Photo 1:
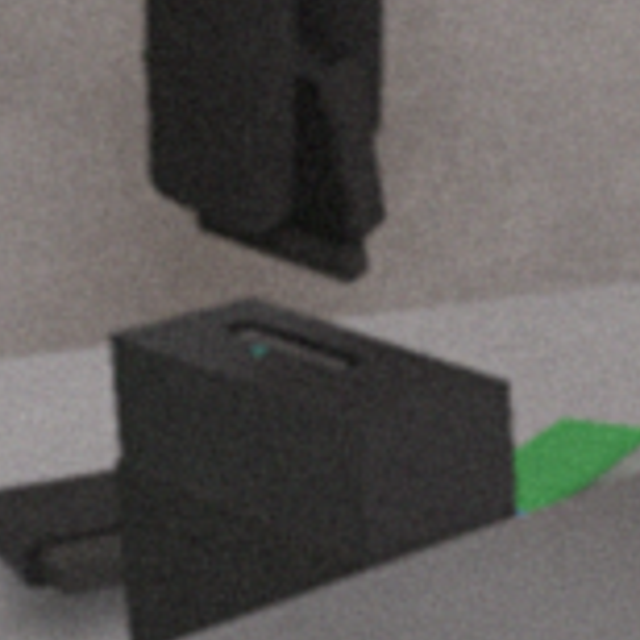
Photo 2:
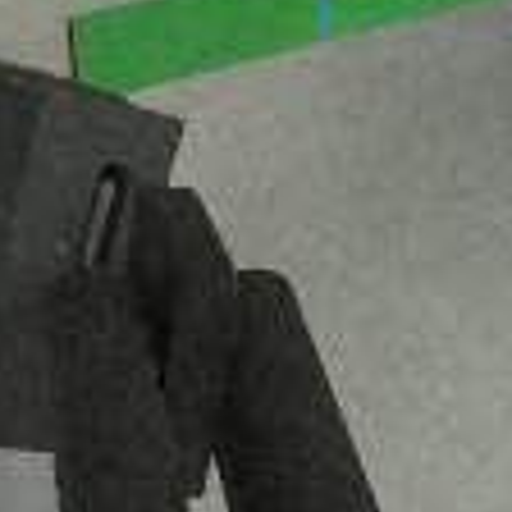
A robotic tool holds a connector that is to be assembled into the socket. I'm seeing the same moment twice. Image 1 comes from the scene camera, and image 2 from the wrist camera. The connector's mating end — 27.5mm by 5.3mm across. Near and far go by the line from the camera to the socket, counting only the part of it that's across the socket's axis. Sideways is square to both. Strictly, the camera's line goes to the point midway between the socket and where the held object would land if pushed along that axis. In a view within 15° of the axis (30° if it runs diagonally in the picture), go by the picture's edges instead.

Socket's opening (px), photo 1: (292, 343)
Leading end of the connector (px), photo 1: (282, 248)
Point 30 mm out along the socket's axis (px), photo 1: (277, 132)
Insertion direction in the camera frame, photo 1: [0.10, 0.98, 0.18]
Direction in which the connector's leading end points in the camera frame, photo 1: [0.21, 0.84, 0.51]
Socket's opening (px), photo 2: (93, 252)
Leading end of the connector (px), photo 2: (141, 267)
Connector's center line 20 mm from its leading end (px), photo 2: (167, 337)
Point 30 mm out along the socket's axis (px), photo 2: (199, 312)
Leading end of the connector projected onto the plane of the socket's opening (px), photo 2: (98, 243)
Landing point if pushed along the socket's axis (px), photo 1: (289, 340)

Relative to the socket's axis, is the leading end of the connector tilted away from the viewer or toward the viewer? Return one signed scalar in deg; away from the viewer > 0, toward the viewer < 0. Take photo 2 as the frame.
11

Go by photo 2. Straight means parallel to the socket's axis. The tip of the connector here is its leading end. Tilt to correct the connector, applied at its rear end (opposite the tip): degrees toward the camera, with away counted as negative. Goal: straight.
-11°

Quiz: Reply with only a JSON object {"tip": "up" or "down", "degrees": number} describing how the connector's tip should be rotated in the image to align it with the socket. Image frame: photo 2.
{"tip": "down", "degrees": 19}

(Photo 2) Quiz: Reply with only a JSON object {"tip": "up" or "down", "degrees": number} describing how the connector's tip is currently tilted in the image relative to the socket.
{"tip": "up", "degrees": 19}

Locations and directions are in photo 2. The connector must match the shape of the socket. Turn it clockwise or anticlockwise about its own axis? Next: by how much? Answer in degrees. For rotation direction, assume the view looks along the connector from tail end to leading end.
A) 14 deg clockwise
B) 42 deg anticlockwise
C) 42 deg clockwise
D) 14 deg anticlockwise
A

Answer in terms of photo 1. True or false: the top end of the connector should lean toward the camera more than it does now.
False

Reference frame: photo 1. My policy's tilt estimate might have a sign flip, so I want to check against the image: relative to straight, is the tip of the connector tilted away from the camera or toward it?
The tip is tilted away from the camera.
